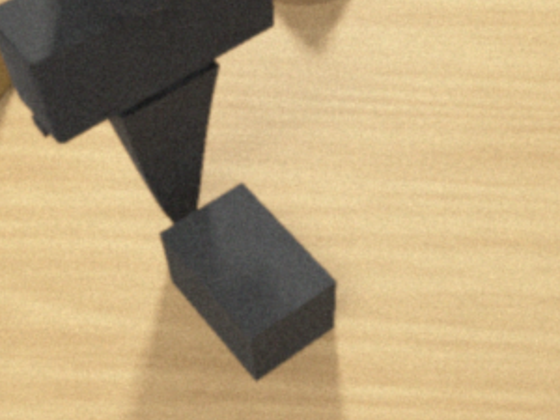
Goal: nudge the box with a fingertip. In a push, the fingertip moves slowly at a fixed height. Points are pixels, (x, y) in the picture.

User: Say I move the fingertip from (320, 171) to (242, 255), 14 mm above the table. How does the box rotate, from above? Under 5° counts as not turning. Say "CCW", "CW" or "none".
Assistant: CCW
